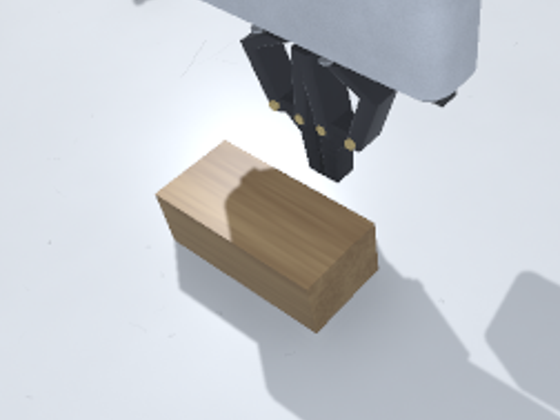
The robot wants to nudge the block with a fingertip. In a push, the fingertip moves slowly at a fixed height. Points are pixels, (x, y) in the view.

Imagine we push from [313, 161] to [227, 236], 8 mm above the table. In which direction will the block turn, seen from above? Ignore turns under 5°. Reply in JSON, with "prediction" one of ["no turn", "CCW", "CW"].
{"prediction": "CCW"}
